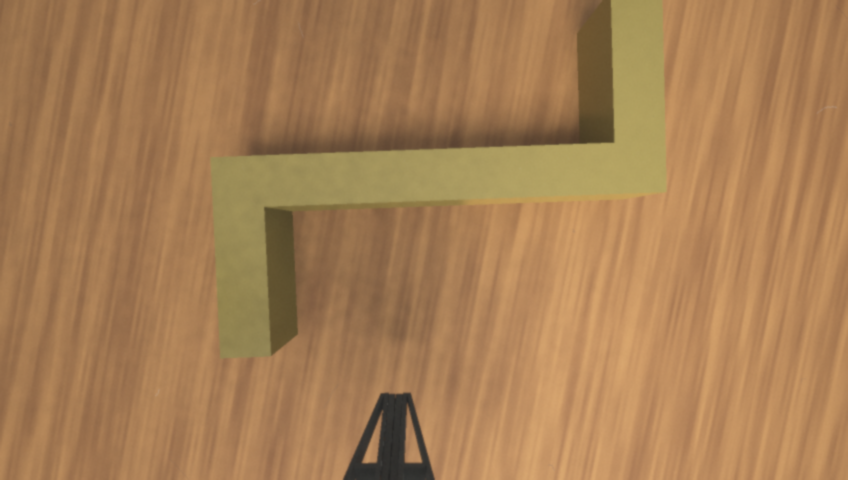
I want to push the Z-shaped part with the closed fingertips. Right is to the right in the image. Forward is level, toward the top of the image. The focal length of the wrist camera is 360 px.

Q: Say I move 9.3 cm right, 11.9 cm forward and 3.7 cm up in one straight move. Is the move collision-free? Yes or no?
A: Yes
